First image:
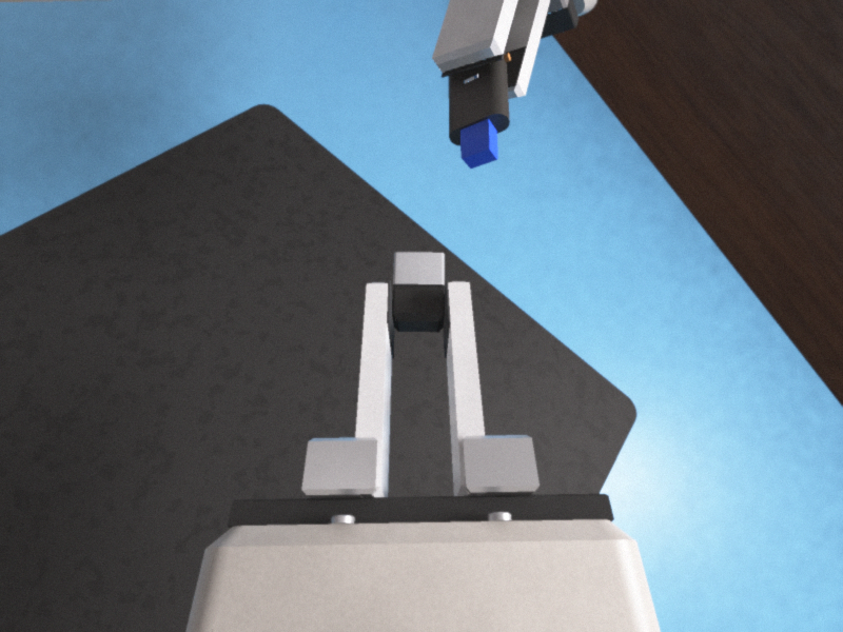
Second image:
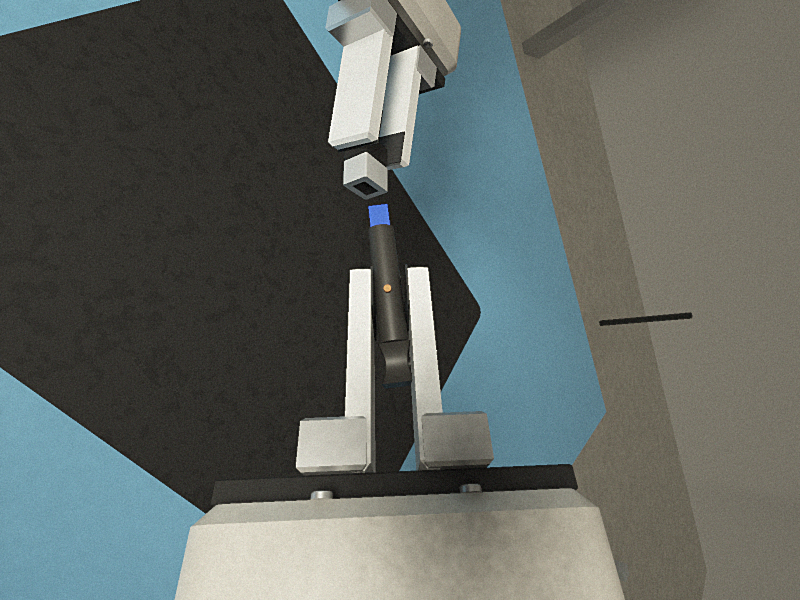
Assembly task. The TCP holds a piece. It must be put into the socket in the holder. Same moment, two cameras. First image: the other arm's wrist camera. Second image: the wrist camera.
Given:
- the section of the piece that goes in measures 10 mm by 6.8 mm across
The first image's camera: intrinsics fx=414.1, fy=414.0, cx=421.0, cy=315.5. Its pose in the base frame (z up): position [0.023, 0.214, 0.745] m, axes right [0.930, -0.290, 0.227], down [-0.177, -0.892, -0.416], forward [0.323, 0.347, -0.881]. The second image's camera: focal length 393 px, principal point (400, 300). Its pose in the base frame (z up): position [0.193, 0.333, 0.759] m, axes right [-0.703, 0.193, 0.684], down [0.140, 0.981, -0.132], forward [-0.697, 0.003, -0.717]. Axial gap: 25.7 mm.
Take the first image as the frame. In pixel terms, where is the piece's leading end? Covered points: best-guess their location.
(479, 159)

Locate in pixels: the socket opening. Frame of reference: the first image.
(419, 262)

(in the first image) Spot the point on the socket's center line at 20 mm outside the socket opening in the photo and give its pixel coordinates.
(420, 215)

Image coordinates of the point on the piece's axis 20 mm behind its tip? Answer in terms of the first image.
(477, 107)

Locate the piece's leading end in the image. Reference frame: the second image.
(378, 211)

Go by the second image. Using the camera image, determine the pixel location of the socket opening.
(365, 188)

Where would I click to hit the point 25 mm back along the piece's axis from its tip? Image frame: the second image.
(386, 273)

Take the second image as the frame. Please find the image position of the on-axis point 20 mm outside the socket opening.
(364, 229)

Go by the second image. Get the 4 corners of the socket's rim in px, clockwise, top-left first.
(352, 185), (364, 181), (378, 191), (366, 195)

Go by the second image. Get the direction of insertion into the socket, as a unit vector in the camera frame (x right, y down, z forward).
[0.00, -0.97, 0.24]

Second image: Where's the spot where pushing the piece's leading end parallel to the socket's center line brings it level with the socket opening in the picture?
(379, 151)

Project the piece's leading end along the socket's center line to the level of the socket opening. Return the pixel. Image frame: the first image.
(483, 225)

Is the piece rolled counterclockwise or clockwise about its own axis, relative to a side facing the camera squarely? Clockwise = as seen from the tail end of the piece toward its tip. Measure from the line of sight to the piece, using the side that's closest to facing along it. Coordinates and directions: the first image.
clockwise

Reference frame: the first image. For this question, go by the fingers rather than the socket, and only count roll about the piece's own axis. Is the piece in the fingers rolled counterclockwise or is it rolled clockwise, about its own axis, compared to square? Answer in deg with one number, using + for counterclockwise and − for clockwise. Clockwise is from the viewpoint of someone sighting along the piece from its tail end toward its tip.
2

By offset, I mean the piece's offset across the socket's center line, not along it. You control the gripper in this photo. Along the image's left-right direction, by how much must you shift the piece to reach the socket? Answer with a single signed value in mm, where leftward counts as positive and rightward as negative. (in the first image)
+20.7 mm

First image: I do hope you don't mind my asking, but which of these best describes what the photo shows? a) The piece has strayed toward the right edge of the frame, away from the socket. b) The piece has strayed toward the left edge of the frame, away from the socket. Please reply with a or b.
a

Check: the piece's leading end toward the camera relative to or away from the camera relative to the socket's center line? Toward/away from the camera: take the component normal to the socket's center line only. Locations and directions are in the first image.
toward

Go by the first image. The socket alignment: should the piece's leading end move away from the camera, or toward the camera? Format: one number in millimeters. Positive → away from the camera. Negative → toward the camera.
20.7

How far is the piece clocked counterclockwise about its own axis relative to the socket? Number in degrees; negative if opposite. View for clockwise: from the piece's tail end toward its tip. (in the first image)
-32

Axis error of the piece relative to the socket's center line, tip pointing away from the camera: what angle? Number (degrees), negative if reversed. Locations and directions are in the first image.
8

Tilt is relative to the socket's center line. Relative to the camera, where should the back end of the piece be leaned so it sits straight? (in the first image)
Away from the camera

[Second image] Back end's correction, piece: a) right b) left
b

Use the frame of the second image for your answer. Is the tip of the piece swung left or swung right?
It's swung left.
